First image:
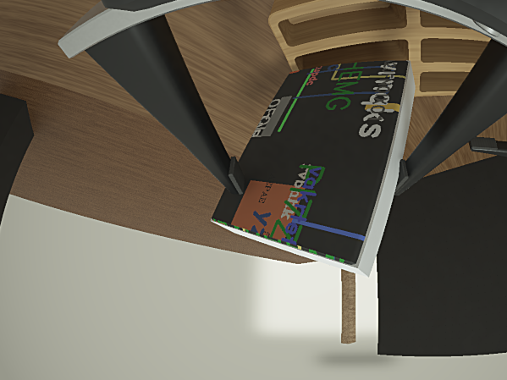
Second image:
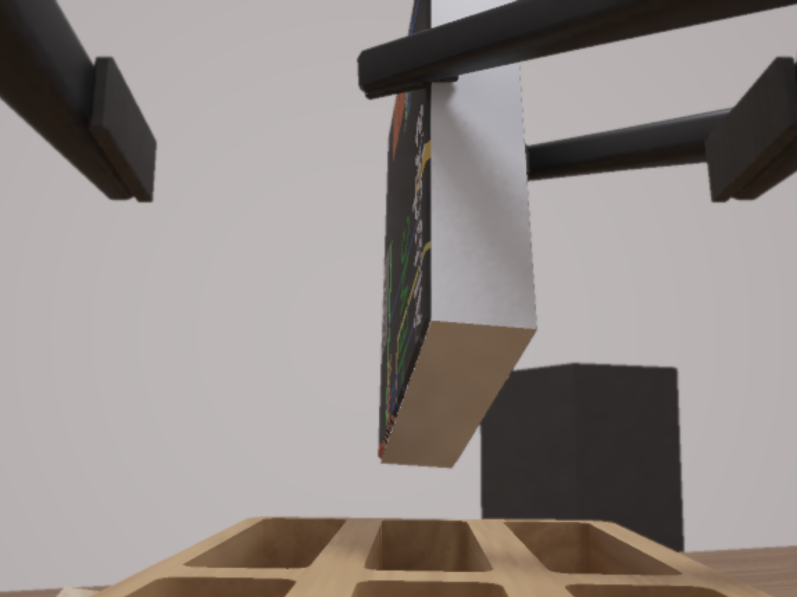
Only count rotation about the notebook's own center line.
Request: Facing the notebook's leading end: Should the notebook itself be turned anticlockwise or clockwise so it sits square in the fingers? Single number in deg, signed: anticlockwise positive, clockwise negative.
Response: 29.4
